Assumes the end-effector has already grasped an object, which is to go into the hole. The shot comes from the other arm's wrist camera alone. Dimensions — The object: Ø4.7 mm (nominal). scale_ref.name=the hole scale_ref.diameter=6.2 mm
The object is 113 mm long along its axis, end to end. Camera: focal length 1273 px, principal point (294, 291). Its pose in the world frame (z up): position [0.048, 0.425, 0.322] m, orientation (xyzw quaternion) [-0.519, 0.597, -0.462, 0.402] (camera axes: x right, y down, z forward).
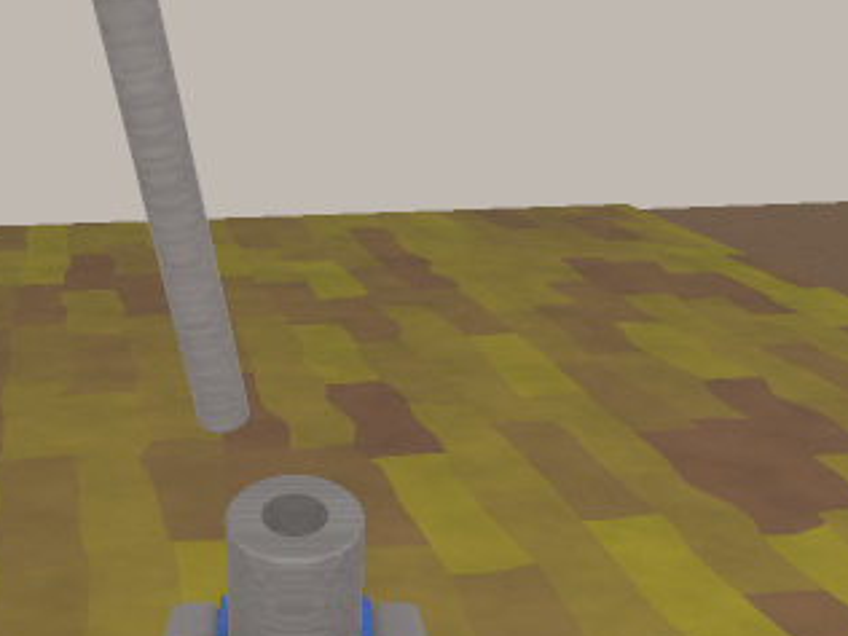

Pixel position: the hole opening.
(294, 514)

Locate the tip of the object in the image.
(224, 415)

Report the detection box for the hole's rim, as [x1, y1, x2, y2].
[261, 493, 328, 536]

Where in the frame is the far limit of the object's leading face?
(223, 398)

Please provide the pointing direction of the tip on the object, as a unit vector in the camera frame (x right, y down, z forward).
[0.15, 0.81, 0.57]

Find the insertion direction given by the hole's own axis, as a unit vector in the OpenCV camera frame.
[0.00, 0.88, 0.48]

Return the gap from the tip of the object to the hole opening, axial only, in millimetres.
8.5 mm

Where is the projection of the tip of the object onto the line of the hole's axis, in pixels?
(294, 438)

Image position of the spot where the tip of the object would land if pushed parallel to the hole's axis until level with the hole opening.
(226, 490)

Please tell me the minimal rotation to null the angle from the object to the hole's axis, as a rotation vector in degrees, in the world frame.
[9, 5, 2]

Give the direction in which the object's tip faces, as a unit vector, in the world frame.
[0.33, -0.19, -0.92]

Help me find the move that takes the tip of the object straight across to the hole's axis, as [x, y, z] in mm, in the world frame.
[-4.3, -5.9, -0.9]

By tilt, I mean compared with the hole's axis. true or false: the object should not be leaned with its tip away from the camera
true

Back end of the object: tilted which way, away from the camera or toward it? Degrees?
Toward the camera, 6°

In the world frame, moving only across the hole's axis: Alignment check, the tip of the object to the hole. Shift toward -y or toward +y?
-y

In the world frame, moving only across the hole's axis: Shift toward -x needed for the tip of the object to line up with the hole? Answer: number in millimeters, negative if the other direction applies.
4.3

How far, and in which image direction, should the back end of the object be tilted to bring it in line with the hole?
9° to the right

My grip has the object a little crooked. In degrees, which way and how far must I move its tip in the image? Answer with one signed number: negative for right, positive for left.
9°

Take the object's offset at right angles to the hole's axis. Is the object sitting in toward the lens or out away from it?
out

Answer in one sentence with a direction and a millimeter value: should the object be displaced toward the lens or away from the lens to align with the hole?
It should be displaced 3.8 mm toward the lens.
